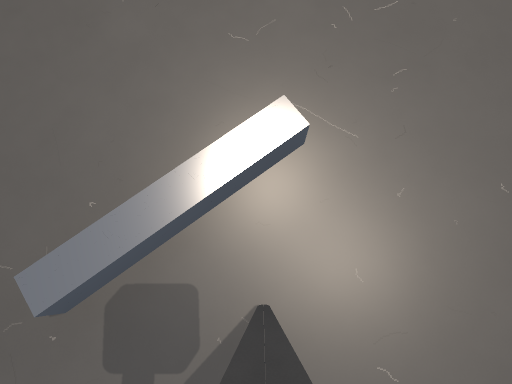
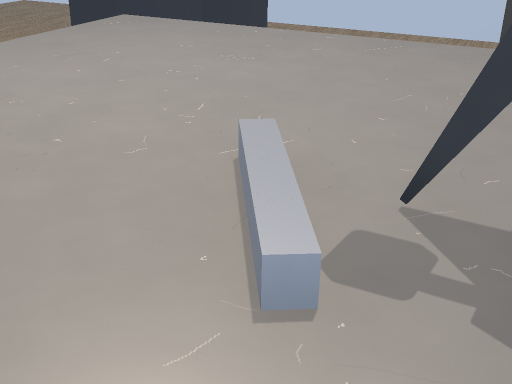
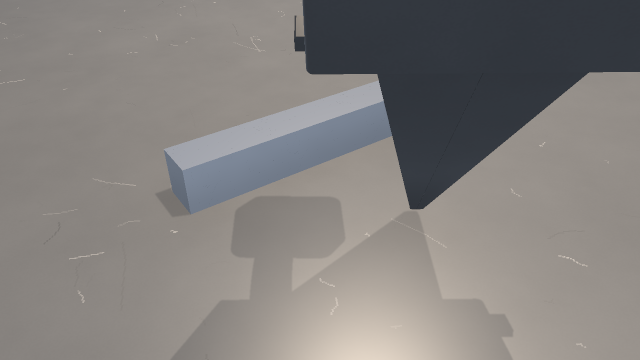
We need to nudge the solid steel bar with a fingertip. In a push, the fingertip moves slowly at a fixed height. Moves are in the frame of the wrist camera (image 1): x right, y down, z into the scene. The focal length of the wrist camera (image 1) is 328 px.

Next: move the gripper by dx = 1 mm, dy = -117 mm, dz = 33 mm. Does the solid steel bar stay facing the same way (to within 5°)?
No.
